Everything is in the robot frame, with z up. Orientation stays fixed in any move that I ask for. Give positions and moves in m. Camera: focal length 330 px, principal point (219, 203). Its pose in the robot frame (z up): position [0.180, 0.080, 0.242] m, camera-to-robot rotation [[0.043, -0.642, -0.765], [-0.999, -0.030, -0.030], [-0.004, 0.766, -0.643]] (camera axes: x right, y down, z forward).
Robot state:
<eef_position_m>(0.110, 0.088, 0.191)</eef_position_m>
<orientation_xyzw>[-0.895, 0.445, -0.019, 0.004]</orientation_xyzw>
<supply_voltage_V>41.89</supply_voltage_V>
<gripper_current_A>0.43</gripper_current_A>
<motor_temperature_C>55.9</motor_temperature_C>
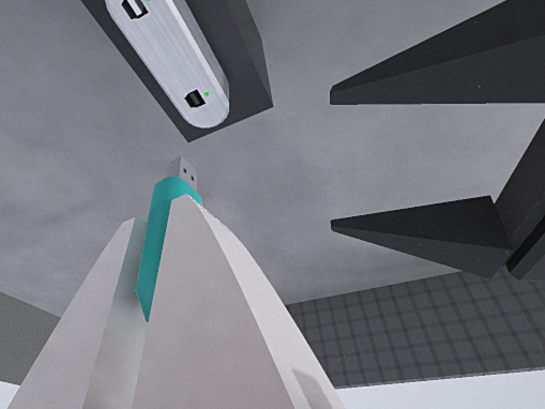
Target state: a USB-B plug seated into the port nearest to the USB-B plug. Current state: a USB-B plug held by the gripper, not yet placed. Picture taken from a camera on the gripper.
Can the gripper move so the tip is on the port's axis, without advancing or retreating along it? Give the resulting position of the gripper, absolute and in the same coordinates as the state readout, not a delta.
(0.095, 0.087, 0.191)
